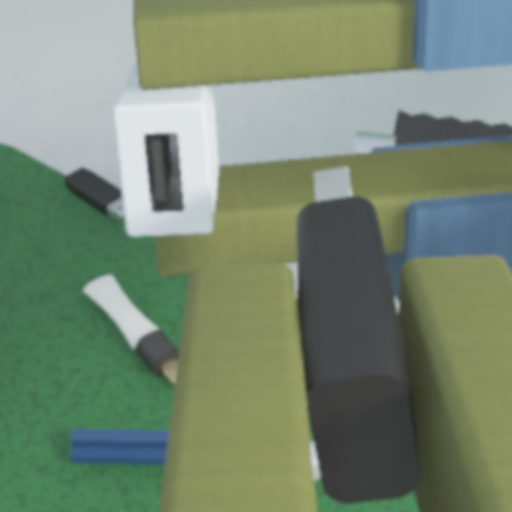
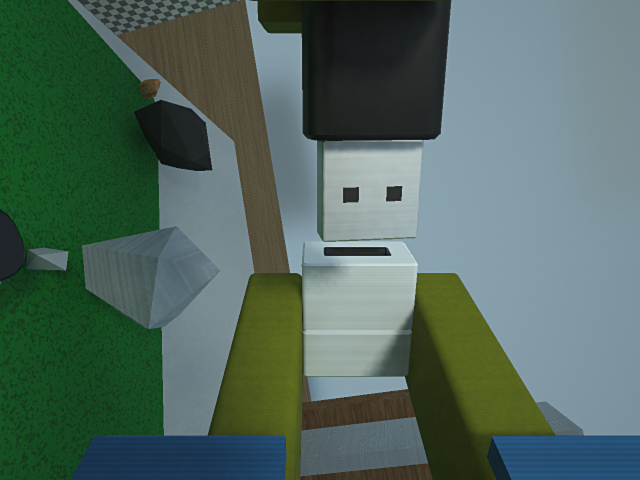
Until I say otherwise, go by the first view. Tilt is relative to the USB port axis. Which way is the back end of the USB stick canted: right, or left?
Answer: It's canted left.

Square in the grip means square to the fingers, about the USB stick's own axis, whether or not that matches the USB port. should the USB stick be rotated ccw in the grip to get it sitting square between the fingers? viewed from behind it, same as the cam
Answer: no

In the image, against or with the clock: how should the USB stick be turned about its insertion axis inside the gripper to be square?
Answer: with the clock

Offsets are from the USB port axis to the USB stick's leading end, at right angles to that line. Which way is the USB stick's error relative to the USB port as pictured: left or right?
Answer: Right

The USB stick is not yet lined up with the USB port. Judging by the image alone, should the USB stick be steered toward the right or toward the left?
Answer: Toward the left

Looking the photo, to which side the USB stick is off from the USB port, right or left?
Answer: Right

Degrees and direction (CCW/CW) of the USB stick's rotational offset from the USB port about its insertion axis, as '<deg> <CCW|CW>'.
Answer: 8 CCW

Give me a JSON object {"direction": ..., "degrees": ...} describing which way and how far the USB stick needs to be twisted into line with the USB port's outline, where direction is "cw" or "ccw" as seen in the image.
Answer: {"direction": "cw", "degrees": 8}

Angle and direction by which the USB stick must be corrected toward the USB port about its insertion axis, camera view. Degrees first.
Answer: 8° clockwise
